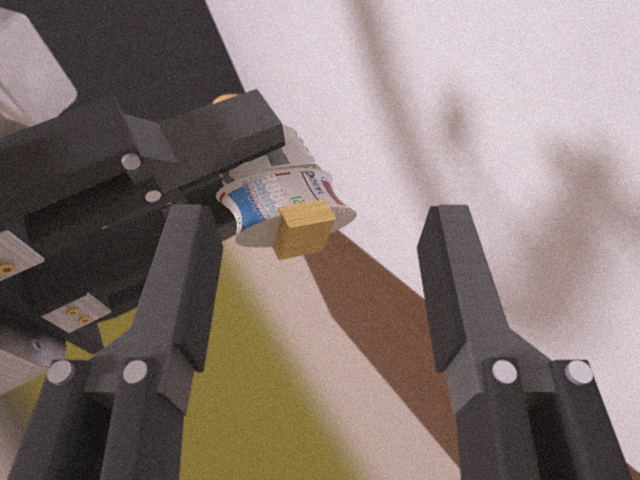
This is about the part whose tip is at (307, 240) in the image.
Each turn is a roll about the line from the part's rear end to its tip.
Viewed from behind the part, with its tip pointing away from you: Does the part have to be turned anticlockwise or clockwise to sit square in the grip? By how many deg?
20.3° clockwise
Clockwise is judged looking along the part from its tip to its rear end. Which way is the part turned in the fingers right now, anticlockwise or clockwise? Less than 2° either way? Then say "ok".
Clockwise
